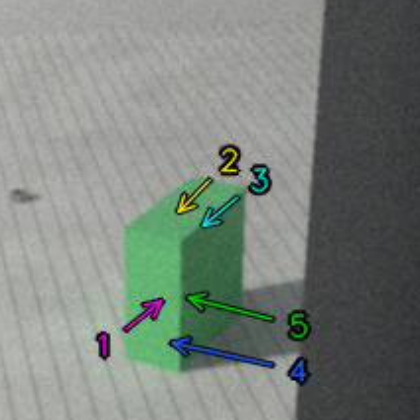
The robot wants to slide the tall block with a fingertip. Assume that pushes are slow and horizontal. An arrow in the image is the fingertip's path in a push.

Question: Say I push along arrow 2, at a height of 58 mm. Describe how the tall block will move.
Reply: It slides, and turns counterclockwise by about 10° (seen from above).
